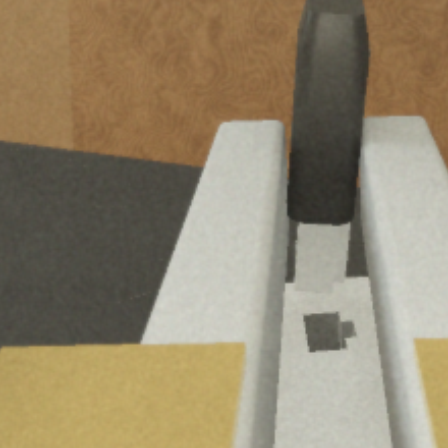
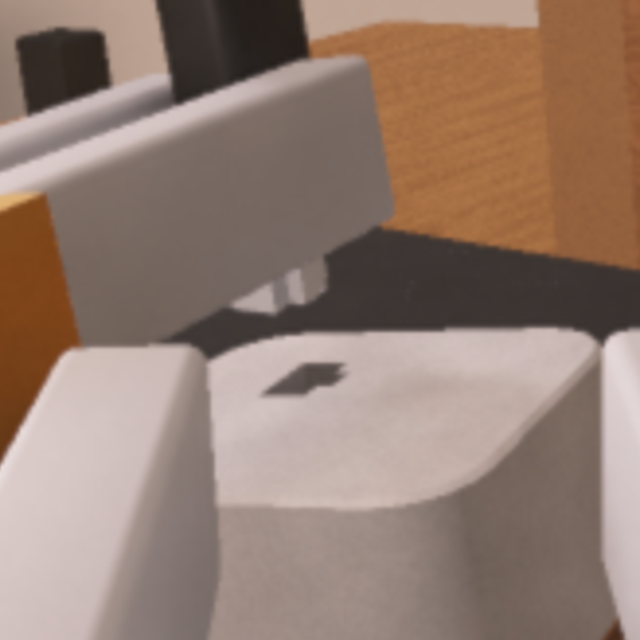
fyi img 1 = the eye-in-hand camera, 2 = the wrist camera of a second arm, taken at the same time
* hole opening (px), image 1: (324, 331)
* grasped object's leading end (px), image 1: (313, 273)
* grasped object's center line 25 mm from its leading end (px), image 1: (323, 148)
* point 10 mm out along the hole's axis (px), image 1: (322, 282)
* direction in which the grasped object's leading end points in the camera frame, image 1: [-0.06, 0.93, 0.35]
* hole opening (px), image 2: (303, 379)
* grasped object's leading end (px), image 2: (280, 293)
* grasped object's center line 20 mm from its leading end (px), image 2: (254, 145)
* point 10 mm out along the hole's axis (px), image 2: (288, 305)
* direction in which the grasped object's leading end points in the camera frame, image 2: [0.15, 0.92, 0.36]
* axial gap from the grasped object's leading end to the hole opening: 11.1 mm
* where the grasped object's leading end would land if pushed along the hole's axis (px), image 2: (297, 376)
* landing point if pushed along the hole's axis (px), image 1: (315, 328)

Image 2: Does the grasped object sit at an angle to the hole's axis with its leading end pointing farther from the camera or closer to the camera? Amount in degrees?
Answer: 8° farther

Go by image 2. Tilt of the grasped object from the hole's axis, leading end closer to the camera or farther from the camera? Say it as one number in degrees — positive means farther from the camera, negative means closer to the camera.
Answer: 8

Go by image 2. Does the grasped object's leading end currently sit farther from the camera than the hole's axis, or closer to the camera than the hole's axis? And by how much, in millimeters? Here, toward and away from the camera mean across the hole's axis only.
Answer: 1.8 mm farther

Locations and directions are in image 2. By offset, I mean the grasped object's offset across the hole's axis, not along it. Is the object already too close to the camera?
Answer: No

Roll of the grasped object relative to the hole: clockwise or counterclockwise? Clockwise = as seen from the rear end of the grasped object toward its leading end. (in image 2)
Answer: clockwise

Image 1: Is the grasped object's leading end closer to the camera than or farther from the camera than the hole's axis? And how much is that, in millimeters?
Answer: 1.1 mm farther
